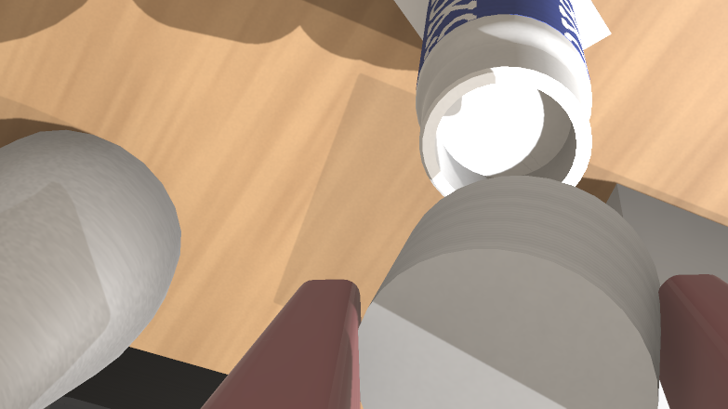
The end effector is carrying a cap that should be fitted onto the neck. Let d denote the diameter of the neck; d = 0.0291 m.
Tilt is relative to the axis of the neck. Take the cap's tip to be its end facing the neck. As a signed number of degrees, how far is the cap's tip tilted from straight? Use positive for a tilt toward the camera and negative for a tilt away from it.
-8°
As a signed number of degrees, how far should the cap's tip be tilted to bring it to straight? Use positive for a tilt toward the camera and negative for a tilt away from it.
+8°
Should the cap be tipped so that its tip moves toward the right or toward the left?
Its tip should move toward the left.
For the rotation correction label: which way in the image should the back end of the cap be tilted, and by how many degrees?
Right, 10°
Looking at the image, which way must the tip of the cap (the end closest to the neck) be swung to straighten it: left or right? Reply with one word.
left
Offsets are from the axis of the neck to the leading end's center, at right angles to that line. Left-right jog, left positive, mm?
1.9 mm
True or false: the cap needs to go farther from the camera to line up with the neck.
True
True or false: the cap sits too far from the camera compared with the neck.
False
